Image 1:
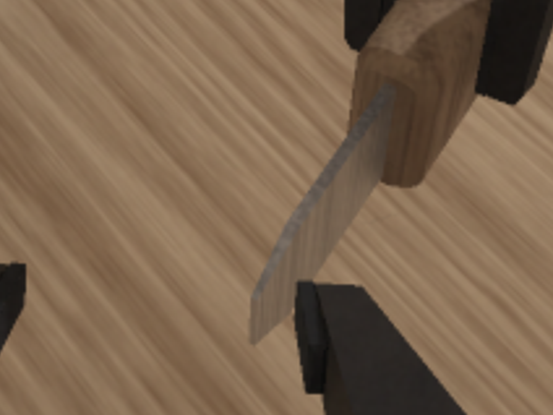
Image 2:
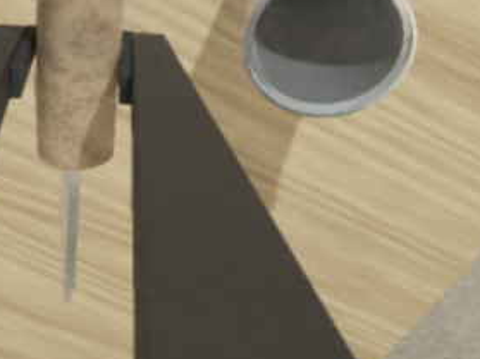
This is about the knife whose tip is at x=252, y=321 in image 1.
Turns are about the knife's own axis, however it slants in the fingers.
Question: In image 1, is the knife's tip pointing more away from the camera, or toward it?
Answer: Toward
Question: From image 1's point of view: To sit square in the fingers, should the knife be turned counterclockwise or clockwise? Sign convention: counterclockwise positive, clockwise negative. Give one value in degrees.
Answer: +6.8
